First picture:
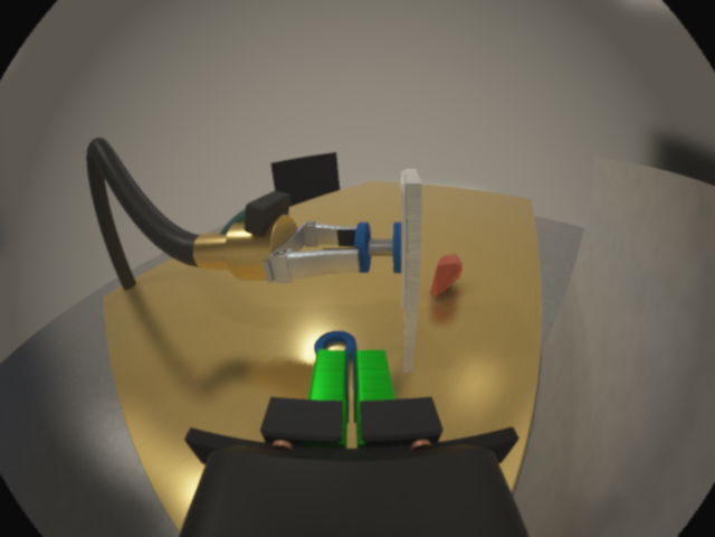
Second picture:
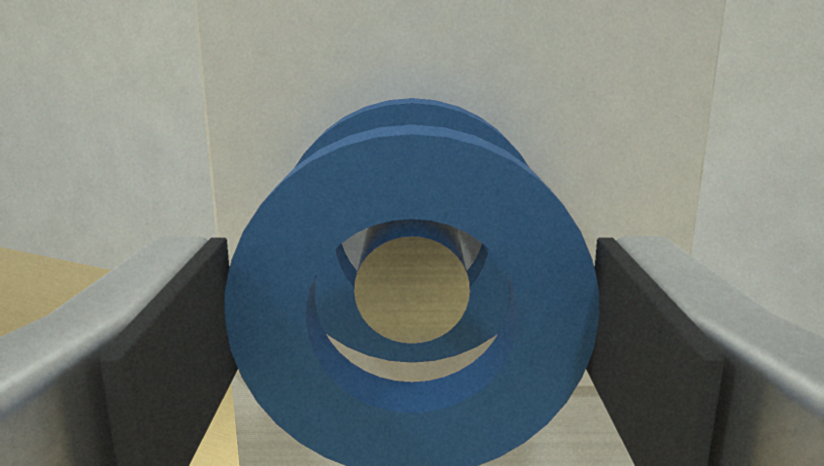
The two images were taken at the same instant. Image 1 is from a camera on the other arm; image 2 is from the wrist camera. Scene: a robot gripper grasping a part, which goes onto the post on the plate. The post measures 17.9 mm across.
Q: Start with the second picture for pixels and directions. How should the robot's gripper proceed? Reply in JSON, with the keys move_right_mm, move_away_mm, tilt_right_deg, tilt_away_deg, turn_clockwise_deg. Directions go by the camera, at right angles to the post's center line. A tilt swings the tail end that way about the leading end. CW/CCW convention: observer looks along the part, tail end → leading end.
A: {"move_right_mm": 0.0, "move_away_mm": 0.0, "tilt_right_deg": 0, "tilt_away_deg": 0, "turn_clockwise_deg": 0}
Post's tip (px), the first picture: (369,247)
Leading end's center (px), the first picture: (368,247)
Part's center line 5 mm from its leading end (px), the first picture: (363,247)
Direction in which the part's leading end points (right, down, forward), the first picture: [0.98, 0.02, -0.18]
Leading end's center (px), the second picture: (412,296)
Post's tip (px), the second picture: (412,291)
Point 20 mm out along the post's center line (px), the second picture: (412,353)
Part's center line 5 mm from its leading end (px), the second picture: (412,309)
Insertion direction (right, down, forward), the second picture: [0.00, -0.30, 0.95]
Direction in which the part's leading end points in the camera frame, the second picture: [0.00, -0.30, 0.95]
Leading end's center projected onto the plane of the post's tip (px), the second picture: (412,291)
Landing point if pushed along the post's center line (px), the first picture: (369,247)
